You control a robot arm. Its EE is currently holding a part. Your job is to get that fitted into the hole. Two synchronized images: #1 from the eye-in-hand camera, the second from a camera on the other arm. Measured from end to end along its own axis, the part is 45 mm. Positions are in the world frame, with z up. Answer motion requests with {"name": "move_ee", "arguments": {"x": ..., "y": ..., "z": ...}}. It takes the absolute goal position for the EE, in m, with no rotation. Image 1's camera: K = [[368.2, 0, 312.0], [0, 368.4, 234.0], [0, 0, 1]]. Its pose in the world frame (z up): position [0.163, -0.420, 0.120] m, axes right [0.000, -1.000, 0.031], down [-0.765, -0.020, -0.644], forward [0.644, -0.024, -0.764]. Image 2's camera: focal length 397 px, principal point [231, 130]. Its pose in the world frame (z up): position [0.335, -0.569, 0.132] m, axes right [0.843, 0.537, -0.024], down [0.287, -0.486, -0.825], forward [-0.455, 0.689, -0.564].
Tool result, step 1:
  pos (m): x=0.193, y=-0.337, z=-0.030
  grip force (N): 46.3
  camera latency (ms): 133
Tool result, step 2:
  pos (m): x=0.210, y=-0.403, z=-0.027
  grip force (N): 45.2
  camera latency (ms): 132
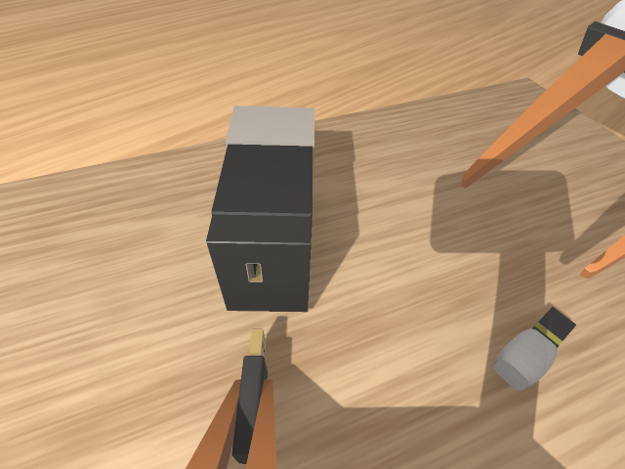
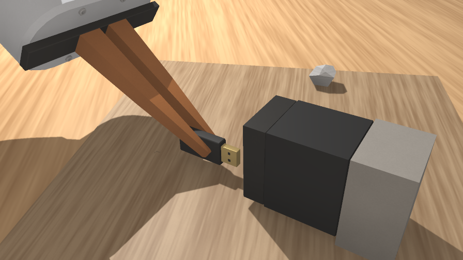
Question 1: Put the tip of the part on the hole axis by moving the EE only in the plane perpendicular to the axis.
{"name": "move_ee", "arguments": {"x": 0.210, "y": -0.402, "z": -0.004}}
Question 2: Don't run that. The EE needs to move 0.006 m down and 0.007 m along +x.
{"name": "move_ee", "arguments": {"x": 0.217, "y": -0.403, "z": -0.033}}
